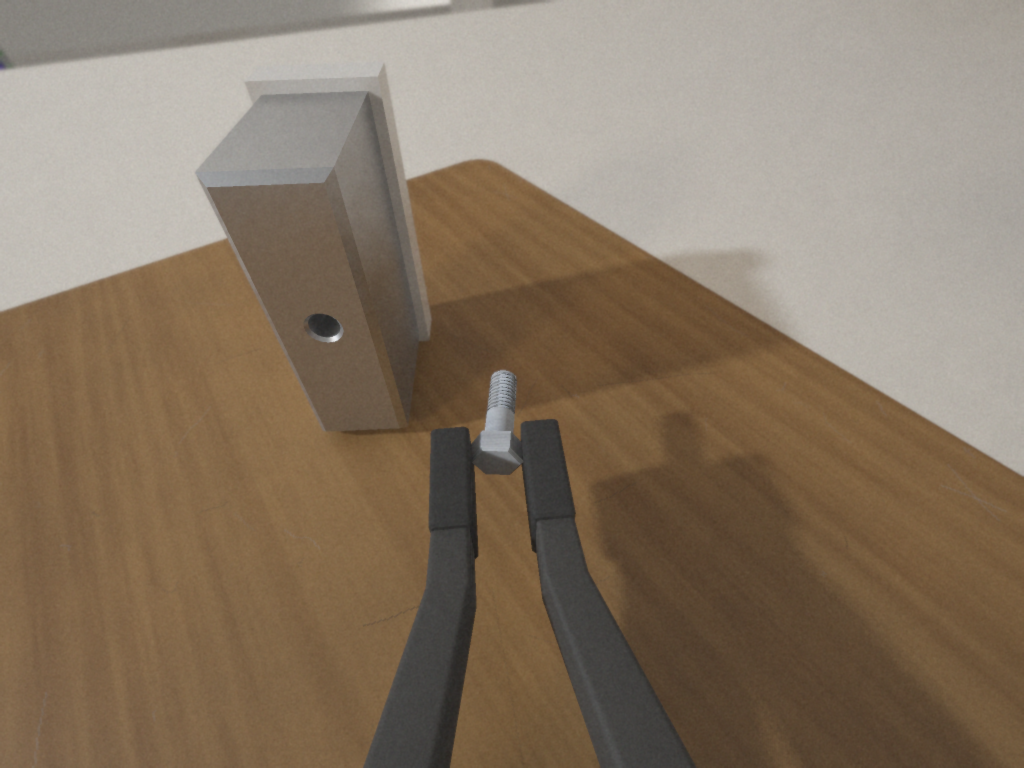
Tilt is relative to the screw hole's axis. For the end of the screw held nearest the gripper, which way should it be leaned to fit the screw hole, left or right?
right
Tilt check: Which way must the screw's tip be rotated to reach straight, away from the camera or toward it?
The tip must be rotated 2° away from the camera.
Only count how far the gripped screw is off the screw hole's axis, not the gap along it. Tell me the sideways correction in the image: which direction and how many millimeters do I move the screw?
Left, 40 mm
